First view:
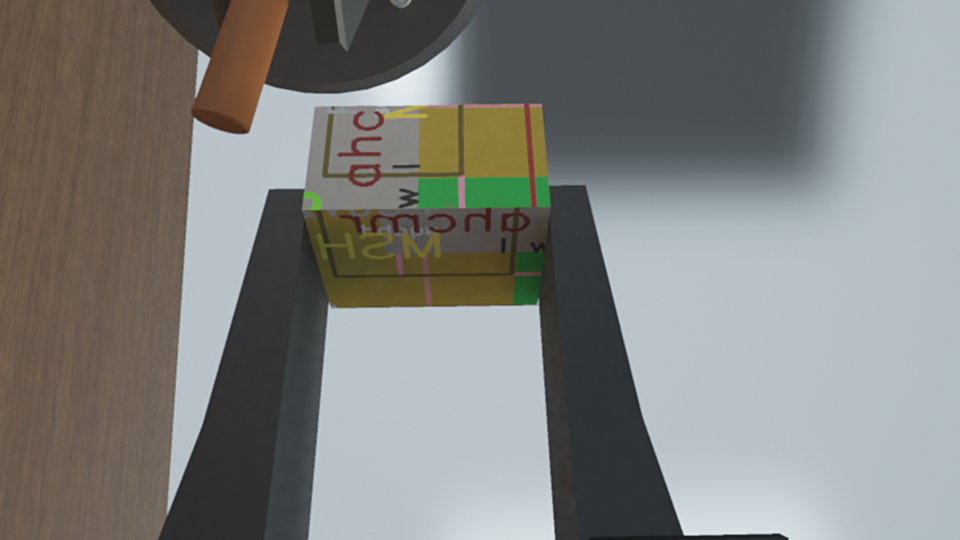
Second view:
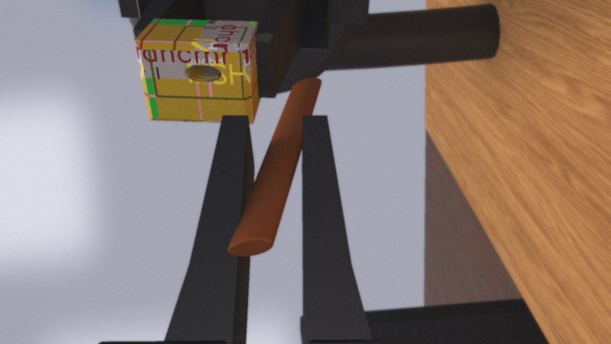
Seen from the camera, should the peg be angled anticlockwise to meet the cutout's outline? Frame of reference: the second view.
No

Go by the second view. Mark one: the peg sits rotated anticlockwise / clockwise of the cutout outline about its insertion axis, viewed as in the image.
anticlockwise

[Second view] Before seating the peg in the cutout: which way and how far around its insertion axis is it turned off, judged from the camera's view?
counterclockwise 24.0°

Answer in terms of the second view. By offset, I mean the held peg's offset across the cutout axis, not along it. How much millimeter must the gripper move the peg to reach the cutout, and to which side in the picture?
23 mm to the left

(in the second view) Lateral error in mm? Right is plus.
23 mm

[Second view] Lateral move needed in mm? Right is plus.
-23 mm

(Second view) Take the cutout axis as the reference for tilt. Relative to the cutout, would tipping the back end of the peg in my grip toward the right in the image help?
Yes

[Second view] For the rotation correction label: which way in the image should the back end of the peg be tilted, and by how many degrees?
Right, 5.0°

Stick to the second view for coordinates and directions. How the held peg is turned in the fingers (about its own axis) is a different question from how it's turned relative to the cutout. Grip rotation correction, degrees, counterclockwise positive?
-24.1°

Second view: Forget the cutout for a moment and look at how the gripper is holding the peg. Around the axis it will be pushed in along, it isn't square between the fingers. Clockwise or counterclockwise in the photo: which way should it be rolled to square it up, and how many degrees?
clockwise, 24.1 degrees

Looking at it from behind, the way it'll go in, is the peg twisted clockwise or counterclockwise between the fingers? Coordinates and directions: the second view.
counterclockwise

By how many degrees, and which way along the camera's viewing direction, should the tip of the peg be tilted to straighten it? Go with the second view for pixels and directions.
1.9° away from the camera

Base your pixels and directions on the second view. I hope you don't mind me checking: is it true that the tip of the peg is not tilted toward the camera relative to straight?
No

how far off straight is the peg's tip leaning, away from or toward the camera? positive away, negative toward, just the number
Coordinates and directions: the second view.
-1.9°
